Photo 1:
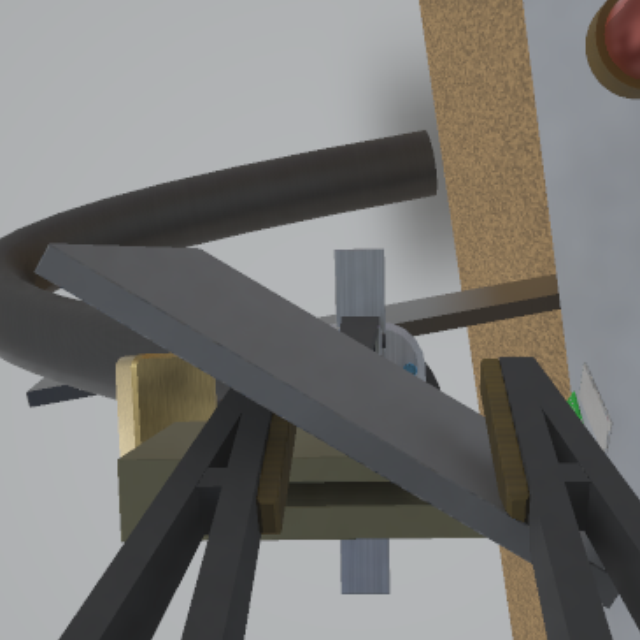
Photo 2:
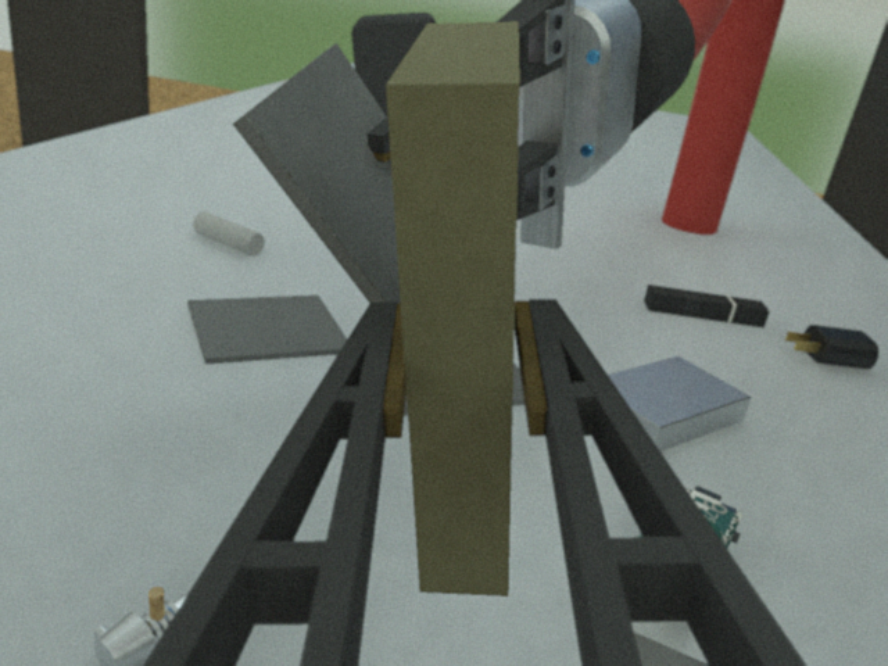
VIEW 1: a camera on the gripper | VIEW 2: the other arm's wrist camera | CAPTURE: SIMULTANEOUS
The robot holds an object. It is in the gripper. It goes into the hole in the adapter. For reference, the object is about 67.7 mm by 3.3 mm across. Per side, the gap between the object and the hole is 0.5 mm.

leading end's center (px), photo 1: (361, 354)
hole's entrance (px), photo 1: (363, 493)
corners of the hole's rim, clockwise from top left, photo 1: (174, 484), (554, 479), (554, 503), (175, 508)
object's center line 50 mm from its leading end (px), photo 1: (345, 395)
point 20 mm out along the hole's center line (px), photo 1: (359, 521)
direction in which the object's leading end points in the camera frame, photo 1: [0.04, -0.14, 0.99]
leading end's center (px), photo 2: (346, 262)
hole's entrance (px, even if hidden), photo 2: (471, 263)
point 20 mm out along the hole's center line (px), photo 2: (475, 225)
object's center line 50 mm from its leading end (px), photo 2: (389, 179)
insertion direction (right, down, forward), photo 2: [-0.08, 0.51, -0.86]
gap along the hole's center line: 0.4 mm
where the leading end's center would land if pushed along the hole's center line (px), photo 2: (346, 263)
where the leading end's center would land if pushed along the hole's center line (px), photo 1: (361, 354)
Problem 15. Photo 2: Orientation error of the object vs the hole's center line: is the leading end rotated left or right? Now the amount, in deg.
left, 1°
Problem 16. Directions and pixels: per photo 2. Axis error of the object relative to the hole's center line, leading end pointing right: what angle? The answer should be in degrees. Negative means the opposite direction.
-1
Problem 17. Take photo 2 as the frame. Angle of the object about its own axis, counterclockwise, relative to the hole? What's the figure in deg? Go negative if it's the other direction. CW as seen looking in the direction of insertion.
-32
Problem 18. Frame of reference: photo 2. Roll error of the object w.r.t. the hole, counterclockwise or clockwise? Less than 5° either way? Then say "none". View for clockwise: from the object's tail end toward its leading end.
clockwise
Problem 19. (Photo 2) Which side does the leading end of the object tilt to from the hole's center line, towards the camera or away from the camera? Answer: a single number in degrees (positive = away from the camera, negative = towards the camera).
+1
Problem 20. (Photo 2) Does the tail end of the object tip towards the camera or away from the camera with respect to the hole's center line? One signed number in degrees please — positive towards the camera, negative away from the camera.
+1
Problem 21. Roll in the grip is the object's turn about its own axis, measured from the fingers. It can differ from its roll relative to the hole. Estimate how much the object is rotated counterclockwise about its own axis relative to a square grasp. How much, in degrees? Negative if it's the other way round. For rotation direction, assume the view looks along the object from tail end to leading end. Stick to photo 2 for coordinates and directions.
-32
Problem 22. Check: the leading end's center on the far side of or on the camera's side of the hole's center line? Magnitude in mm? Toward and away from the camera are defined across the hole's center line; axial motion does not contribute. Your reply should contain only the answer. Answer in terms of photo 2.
far side, 7.9 mm
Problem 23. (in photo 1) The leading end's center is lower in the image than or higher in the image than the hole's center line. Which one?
higher
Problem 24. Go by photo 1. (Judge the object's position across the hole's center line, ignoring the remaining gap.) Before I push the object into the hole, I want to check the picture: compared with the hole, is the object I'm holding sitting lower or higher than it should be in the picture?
higher
